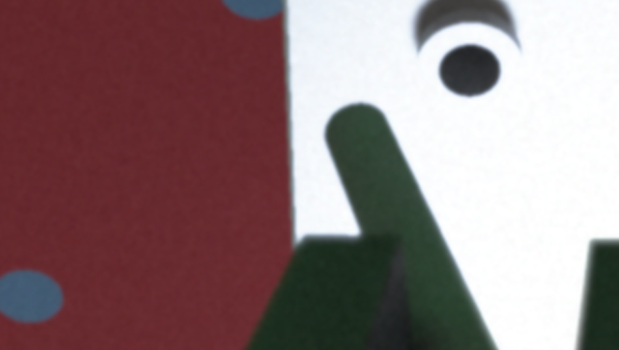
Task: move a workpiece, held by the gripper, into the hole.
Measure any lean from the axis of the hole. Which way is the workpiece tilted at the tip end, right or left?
Left
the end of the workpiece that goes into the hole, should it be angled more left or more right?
right
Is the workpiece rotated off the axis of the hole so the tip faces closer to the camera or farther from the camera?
farther
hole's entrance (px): (470, 70)
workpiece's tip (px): (356, 131)
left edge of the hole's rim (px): (437, 69)
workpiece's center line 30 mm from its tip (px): (441, 326)
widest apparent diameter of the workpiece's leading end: 68 px
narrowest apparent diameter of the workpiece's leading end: 57 px
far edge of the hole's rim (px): (467, 98)
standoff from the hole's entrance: 11.2 mm
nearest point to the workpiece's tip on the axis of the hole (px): (469, 134)
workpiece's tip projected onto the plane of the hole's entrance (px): (365, 67)
